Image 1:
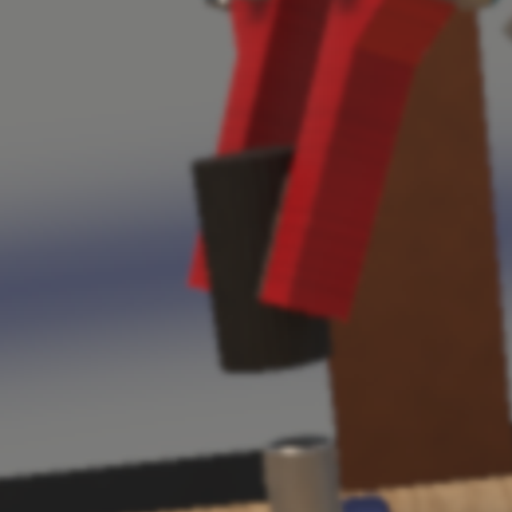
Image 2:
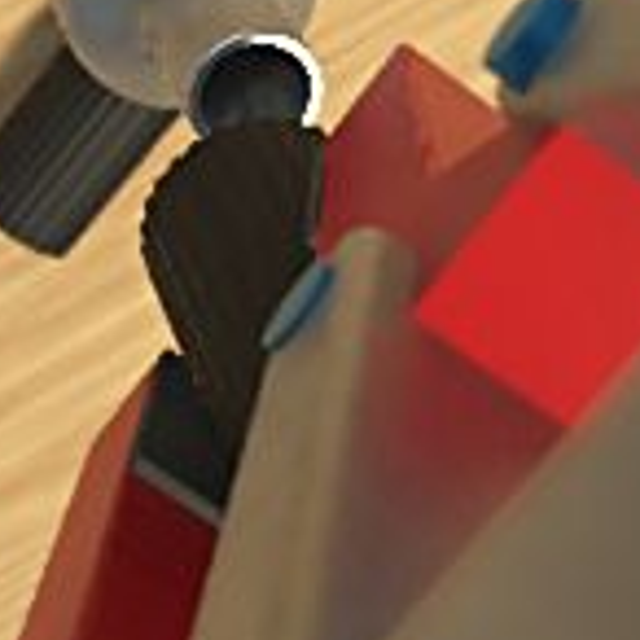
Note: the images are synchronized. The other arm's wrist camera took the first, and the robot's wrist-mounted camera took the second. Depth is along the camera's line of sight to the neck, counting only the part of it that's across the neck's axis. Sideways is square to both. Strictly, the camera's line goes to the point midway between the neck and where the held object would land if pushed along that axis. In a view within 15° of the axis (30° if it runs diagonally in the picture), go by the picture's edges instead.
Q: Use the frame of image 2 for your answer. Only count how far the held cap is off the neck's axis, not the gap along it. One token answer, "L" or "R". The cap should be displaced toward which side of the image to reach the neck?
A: R

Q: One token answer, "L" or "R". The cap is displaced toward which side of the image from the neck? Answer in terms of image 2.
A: L

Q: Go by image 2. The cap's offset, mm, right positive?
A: -4.5 mm

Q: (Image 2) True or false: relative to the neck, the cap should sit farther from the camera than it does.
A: False
